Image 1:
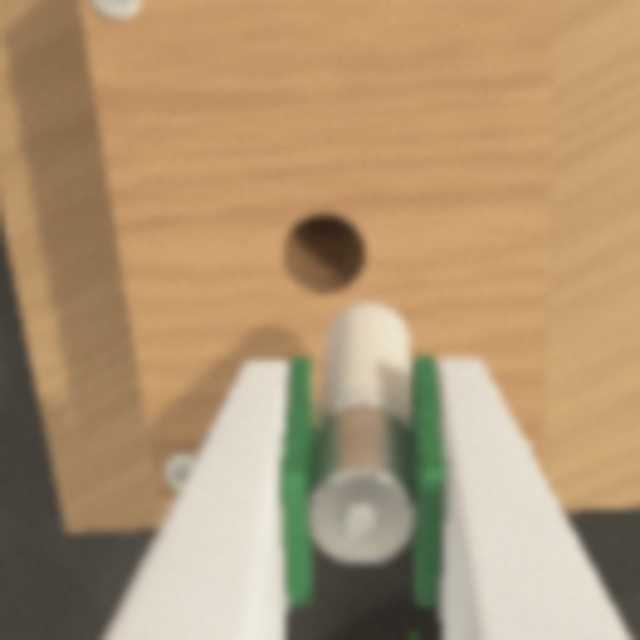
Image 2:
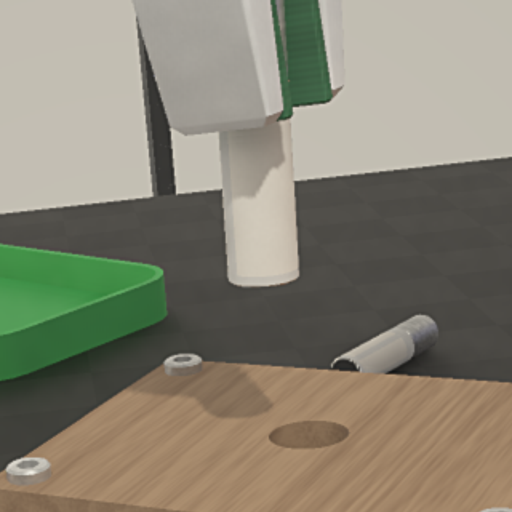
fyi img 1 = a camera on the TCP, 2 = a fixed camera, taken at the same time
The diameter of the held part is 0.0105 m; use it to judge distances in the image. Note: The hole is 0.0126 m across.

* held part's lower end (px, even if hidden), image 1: (367,340)
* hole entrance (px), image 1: (324,254)
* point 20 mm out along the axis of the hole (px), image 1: (320,302)
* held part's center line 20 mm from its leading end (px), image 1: (364,408)
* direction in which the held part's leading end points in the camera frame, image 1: [0.07, -0.47, 0.88]
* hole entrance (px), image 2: (308,434)
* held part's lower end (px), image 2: (263,279)
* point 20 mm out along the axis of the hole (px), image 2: (301,311)
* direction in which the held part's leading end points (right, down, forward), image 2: [0.08, 0.94, 0.32]
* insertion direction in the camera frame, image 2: [0.09, 0.94, 0.34]
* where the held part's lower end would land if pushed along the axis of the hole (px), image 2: (275,446)
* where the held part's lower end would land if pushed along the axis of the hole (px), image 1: (366,271)
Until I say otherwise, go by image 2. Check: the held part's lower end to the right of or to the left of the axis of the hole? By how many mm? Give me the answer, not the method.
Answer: left, 5.2 mm
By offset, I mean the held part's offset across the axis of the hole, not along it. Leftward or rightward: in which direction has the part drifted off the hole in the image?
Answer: Leftward
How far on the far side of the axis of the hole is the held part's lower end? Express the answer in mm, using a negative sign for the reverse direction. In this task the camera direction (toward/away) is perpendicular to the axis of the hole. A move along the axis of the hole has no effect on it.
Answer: -4.2
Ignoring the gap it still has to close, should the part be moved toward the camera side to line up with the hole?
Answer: No
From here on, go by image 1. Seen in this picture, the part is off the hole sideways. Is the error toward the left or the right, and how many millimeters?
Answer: Toward the right, 6.3 mm
